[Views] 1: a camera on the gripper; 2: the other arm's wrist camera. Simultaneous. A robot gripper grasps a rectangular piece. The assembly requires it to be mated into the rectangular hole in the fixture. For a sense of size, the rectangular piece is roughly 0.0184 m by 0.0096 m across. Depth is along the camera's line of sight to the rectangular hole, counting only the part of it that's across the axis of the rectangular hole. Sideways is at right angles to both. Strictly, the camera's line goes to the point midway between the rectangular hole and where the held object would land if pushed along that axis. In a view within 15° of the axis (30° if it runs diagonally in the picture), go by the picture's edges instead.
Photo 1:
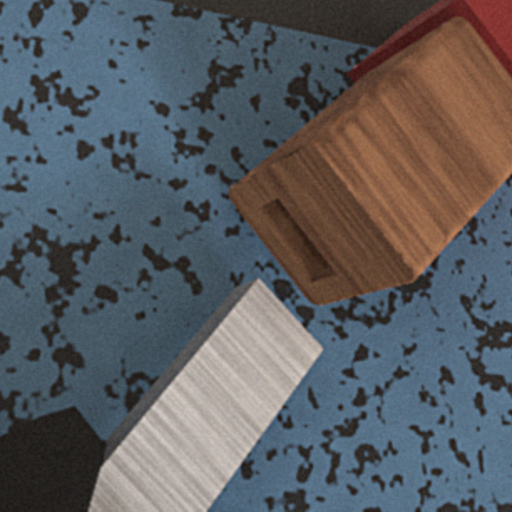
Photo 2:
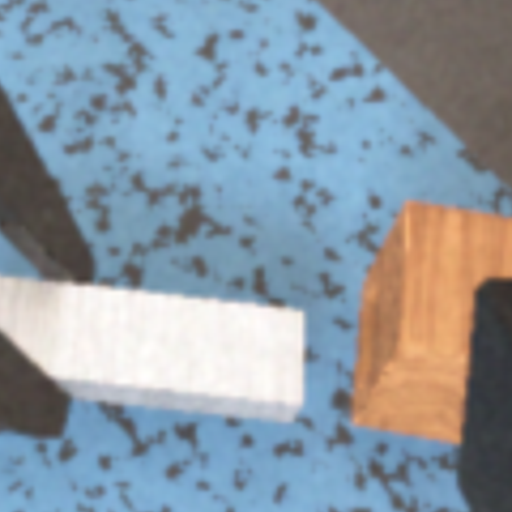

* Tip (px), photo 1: (278, 317)
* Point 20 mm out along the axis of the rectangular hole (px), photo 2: (263, 314)
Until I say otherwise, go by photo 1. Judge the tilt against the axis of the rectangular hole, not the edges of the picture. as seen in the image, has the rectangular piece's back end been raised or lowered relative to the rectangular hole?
it's been lowered.
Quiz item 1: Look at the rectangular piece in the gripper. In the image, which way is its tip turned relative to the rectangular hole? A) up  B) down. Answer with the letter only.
A
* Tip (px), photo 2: (297, 367)
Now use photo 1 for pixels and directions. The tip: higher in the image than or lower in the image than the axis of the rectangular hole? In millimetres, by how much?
Lower, 8.3 mm
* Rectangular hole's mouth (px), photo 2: (368, 333)
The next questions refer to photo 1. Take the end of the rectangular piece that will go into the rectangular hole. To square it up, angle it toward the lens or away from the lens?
Toward the lens
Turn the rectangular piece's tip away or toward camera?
toward
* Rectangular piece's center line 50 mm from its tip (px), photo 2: (30, 336)
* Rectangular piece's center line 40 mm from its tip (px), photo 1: (145, 487)
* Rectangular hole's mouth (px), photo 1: (295, 241)
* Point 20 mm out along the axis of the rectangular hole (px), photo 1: (227, 305)
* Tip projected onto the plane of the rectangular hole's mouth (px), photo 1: (318, 277)
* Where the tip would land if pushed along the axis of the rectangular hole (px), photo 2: (363, 379)
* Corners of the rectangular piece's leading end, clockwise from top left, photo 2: (303, 311), (303, 404), (291, 422), (291, 332)
